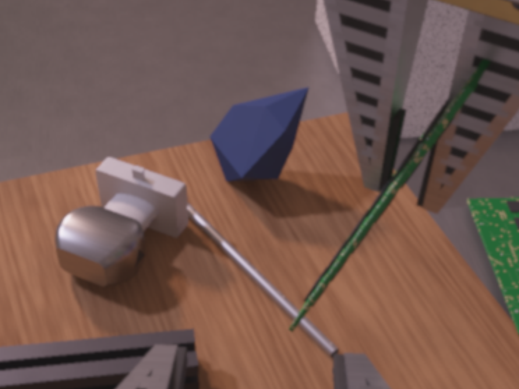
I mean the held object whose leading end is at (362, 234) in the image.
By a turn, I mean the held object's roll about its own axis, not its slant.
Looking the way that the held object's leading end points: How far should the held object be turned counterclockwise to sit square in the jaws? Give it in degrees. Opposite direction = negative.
-19
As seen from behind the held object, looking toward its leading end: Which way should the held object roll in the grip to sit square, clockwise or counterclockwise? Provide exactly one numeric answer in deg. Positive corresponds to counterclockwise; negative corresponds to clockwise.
-19
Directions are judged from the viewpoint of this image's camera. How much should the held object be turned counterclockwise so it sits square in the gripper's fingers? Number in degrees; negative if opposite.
19
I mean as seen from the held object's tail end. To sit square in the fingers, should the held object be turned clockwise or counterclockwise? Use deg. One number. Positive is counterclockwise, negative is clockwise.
-19
